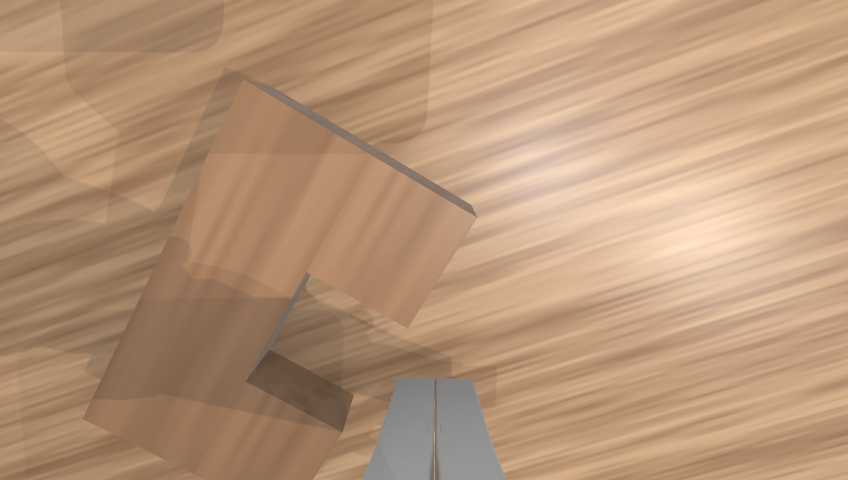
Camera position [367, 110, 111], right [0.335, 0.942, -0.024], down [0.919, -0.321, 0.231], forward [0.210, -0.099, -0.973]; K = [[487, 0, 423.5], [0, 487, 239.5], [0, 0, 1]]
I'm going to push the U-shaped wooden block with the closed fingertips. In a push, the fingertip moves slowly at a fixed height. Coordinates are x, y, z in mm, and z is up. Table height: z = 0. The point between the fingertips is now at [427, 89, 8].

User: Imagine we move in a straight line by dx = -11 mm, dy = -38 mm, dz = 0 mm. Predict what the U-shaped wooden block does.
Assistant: It slides, and turns clockwise by about 25° (seen from above).
